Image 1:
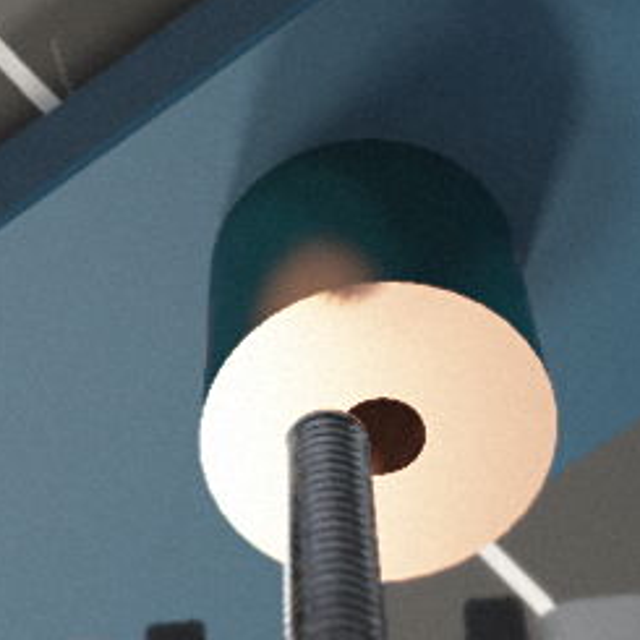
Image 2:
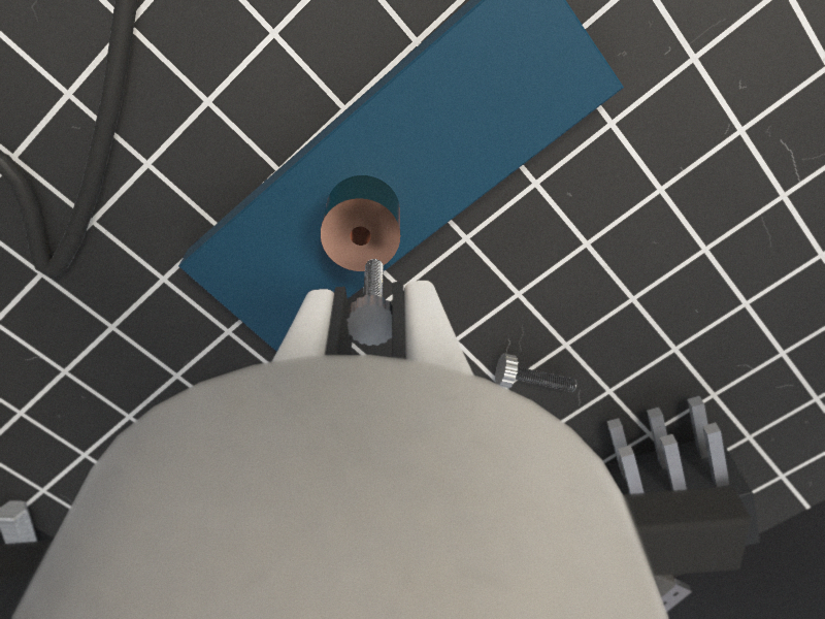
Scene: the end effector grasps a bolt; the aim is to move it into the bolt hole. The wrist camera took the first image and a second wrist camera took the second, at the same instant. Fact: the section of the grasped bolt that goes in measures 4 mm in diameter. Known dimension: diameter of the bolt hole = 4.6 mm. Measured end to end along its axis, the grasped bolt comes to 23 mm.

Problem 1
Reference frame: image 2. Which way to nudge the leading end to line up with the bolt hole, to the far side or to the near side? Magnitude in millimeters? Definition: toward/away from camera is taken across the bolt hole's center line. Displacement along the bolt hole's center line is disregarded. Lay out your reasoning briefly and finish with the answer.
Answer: Image 2: leading end at (374, 266), bolt hole at (360, 236)
Image 1: leading end at (326, 443), bolt hole at (380, 436)
Let g be the gap along the axis, d the offset away from image 2's camera, and s the offset to the right in image 2
s ≈ 3.5 mm
In image 2 it looks 6.1 mm out along the axis: 0.42 g + 0.91 d - 0.02 s = 6.1
In image 1 it looks 0.0 mm out along the axis: 0.61 g - 0.77 d - 0.19 s = 0.0
Solving: g = 6.1 mm, d = 4.0 mm
Answer: 4.0 mm to the near side
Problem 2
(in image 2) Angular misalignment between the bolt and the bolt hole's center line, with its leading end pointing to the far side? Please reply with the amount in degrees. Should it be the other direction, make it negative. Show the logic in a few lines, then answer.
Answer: Leading end at (374, 266)
20 mm back along its center line: (371, 318)
If it were straight, that would be at (371, 314)
The difference has a component of 3.9 px to the far side
At about 4.45 px/mm, that's 3.9 / 4.45 = 0.9 mm
Its tail end leans asin(0.9 / 20) = 3° that way, so its leading end points to the near side
Answer: -3
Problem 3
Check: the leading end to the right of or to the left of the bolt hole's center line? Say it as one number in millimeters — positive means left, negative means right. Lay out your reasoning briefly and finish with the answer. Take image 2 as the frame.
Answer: Leading end at (374, 266), bolt hole at (360, 236)
Gap along the axis ≈ 6.2 mm
Pushed straight in, it lands at (375, 253)
Its miss has a component of 15.9 px right
Scale that way ≈ 4.51 px/mm
Offset = 15.9 / 4.51 = 3.5 mm
Answer: -3.5
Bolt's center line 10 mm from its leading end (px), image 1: (334, 594)
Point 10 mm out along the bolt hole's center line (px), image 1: (394, 580)
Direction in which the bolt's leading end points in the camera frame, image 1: [-0.07, -0.28, 0.96]
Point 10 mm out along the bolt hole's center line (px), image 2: (358, 256)
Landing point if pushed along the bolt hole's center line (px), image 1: (321, 362)
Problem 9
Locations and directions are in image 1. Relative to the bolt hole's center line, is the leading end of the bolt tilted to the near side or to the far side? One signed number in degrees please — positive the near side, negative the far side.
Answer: -3
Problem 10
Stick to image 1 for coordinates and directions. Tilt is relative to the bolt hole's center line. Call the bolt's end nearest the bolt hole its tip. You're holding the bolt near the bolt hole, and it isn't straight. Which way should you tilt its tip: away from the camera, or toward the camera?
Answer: toward
